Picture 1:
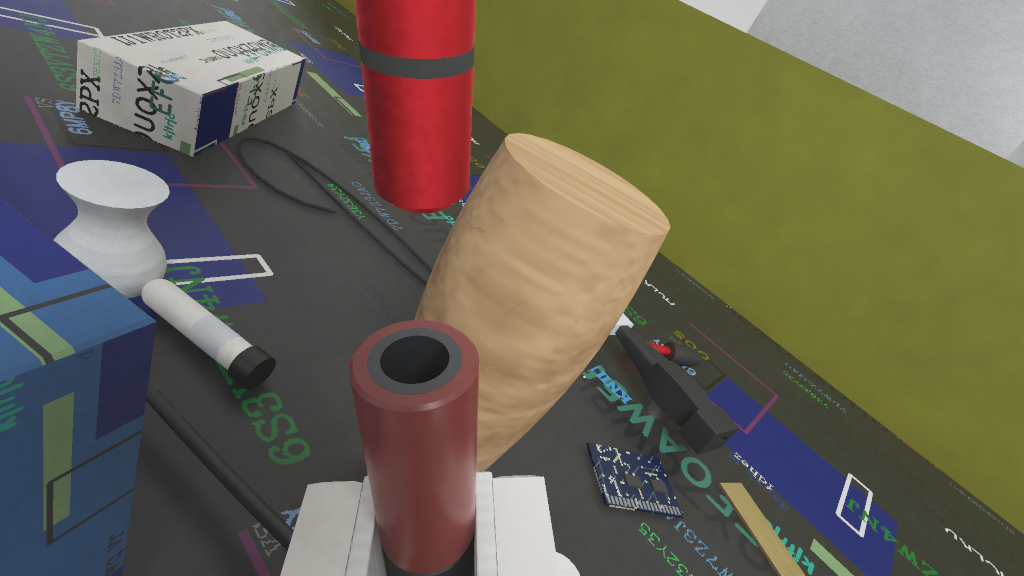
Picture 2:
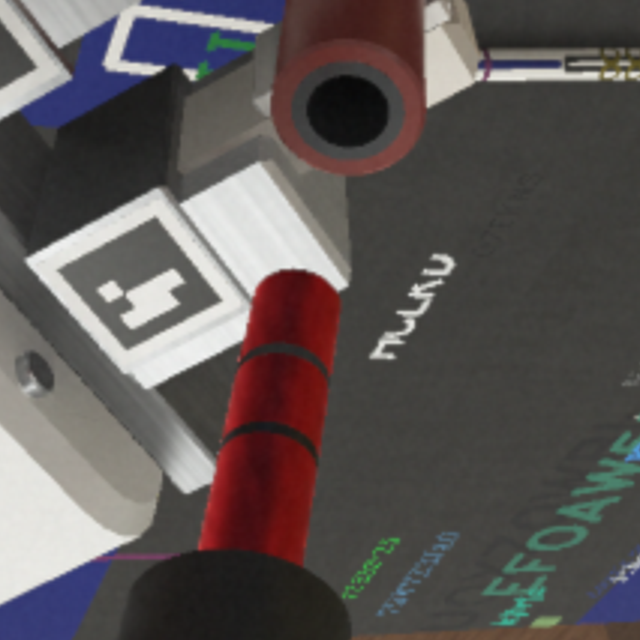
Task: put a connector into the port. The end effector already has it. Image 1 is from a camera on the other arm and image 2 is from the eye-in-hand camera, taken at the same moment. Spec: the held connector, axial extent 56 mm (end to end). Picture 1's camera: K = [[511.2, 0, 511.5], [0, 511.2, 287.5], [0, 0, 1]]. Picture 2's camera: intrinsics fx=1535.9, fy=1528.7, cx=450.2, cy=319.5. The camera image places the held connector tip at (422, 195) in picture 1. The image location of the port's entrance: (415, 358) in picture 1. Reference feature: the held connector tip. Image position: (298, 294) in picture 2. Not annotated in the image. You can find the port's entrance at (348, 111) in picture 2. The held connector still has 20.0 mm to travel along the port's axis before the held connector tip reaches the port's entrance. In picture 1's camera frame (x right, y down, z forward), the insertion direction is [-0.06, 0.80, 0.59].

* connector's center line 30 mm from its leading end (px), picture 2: (238, 623)
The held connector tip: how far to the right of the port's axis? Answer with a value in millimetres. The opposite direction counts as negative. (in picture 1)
+1.4
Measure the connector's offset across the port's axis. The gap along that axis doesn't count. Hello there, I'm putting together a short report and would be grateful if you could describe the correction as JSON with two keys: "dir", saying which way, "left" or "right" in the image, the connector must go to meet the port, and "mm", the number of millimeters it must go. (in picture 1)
{"dir": "left", "mm": 1.4}
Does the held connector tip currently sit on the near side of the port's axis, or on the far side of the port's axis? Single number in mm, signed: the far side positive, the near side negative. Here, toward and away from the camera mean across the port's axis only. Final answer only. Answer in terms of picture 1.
-4.7
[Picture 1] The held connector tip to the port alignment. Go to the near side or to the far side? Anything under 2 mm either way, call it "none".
far side
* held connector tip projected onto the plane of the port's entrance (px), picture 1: (432, 393)
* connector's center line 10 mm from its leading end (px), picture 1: (417, 40)
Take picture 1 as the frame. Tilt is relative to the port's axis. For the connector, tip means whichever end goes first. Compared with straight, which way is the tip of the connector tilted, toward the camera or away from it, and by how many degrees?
Away from the camera, 5°
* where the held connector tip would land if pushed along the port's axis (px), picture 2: (313, 152)
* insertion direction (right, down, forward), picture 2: [-0.02, -0.60, 0.80]
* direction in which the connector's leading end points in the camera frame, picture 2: [0.04, -0.65, 0.76]
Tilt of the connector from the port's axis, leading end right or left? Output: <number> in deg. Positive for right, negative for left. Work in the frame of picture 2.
+3
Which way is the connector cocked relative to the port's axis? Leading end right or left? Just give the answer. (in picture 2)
right
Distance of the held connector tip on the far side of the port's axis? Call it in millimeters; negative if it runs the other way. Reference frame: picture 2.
+4.2
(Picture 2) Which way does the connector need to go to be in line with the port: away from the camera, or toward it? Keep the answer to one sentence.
It needs to go toward the camera.
